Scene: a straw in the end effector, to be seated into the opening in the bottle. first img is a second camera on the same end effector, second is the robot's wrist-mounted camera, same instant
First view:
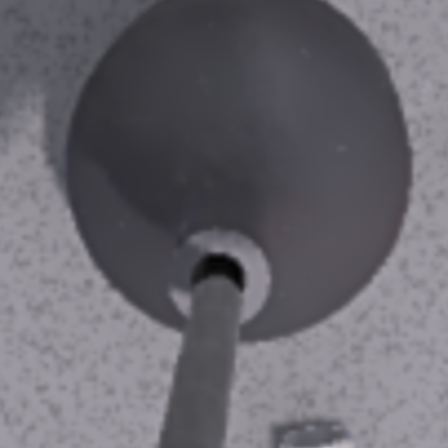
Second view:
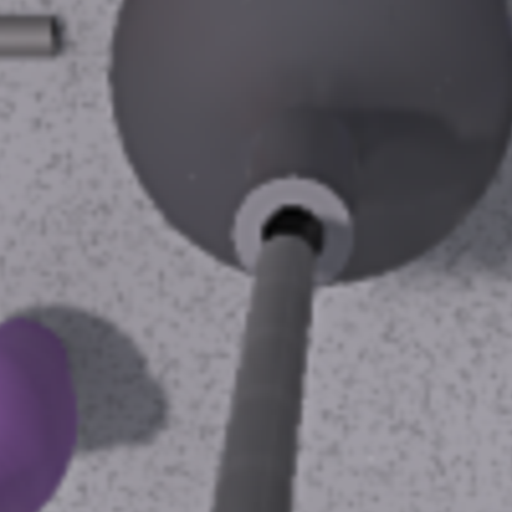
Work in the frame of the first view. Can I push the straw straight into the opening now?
Yes. It's lined up and straight, so slide it straight in.
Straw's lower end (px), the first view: (217, 301)
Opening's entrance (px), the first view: (219, 279)
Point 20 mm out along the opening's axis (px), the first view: (211, 322)
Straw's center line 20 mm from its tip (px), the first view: (208, 349)
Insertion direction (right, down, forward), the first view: [-0.01, -0.35, 0.94]
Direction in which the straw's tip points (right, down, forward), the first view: [-0.01, -0.35, 0.94]
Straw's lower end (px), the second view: (286, 264)
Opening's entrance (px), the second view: (293, 236)
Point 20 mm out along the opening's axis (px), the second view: (284, 297)
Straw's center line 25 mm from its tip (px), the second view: (274, 349)
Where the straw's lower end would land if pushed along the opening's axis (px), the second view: (291, 234)
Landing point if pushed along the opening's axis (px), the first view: (221, 280)
